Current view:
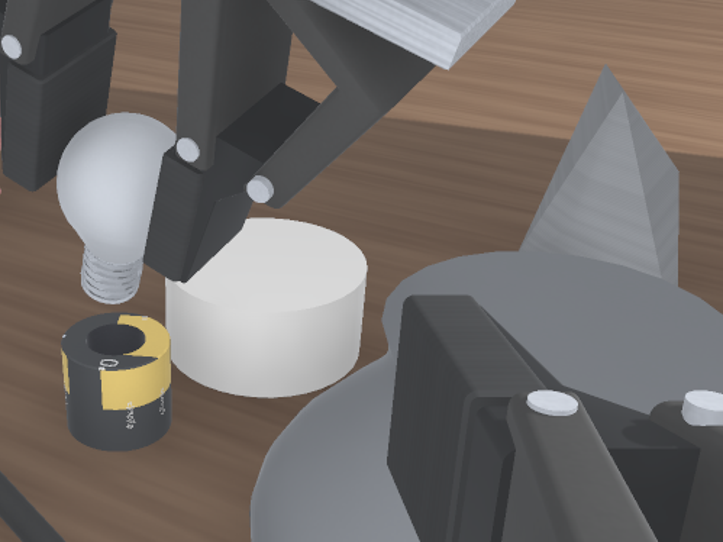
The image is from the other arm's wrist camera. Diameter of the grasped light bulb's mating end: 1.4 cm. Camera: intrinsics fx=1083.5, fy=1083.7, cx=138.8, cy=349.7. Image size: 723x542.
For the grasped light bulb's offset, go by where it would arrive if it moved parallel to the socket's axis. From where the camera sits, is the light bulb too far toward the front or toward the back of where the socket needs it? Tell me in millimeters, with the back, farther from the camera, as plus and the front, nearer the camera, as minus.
-1.2 mm
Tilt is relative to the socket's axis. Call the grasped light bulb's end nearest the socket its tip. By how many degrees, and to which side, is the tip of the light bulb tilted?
8° to the left
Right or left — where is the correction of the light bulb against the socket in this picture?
Right
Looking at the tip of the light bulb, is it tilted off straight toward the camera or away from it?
Away
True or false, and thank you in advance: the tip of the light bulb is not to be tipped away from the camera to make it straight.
True
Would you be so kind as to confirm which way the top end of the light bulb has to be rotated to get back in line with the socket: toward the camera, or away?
Away
